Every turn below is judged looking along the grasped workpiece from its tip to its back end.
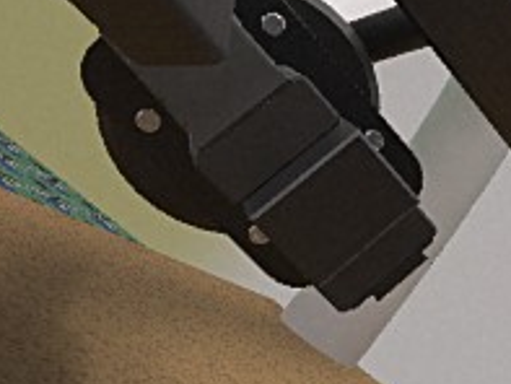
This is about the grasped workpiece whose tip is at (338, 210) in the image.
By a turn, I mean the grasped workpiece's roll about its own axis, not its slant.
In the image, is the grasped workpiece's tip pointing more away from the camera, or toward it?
toward
